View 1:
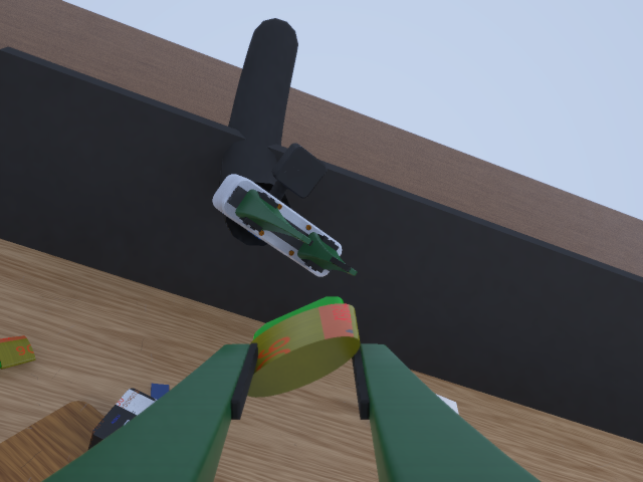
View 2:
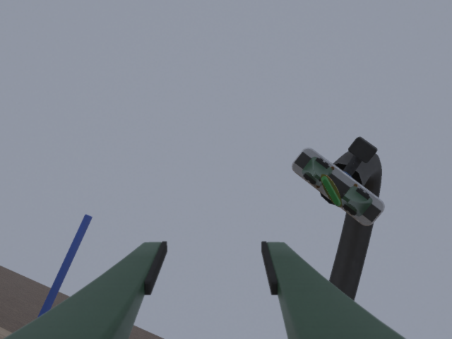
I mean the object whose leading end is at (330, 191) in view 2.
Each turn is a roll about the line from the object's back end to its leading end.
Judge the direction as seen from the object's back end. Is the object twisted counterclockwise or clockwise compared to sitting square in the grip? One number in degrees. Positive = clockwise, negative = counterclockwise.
-24

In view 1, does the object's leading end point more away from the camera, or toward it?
away

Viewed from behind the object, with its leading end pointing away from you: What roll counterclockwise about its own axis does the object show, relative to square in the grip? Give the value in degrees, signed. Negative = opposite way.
+24

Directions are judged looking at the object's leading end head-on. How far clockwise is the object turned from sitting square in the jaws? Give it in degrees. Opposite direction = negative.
+24
